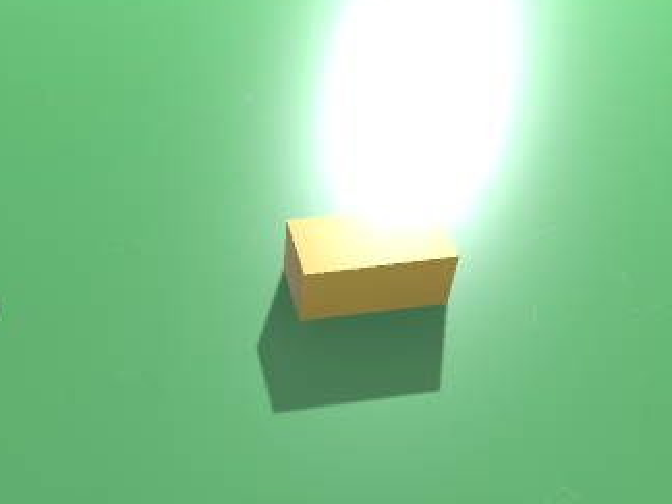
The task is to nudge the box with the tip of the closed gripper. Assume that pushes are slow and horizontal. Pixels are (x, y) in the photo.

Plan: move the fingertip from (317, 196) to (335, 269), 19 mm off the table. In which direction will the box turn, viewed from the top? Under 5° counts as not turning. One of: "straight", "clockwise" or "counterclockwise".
counterclockwise
